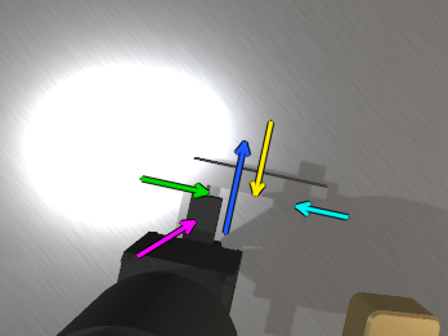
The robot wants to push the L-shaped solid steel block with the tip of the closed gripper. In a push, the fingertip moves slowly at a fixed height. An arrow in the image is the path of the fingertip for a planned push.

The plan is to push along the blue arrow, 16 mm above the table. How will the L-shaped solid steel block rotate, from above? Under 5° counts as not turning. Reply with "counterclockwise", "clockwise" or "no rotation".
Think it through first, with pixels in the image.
The push goes from (225, 232) to (244, 143).
In the image, it goes mostly up.
The center of mass is at (233, 196).
The push's line passes through the center of mass.
Pushing up, through the center of mass, slides it with almost no turn.
Answer: no rotation
